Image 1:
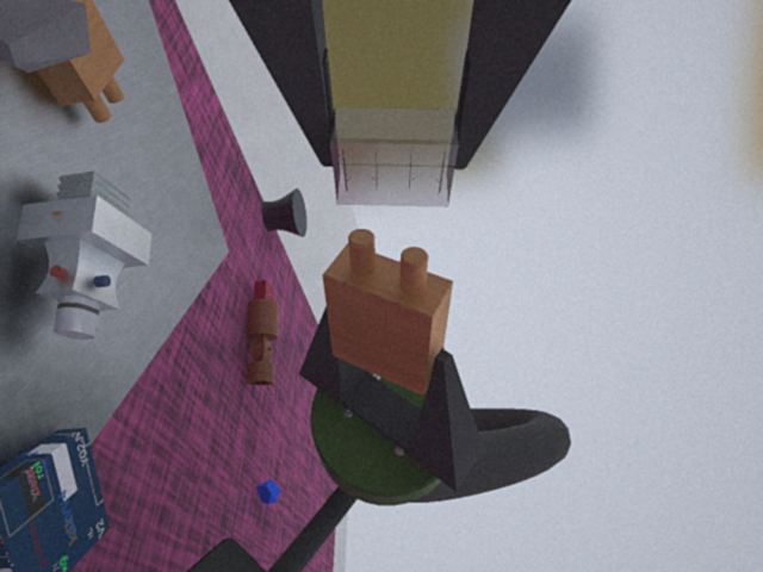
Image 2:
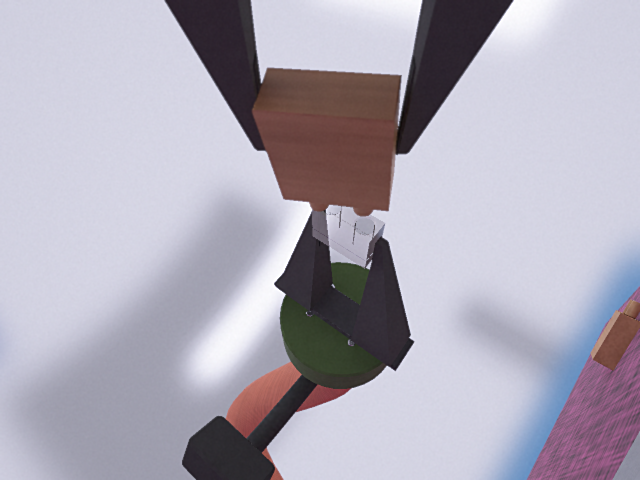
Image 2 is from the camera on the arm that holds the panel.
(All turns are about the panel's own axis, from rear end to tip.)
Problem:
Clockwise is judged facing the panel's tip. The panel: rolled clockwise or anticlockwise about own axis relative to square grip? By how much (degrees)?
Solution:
9° anticlockwise
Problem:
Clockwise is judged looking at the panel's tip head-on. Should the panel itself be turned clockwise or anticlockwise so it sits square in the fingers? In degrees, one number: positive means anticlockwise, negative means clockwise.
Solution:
-9
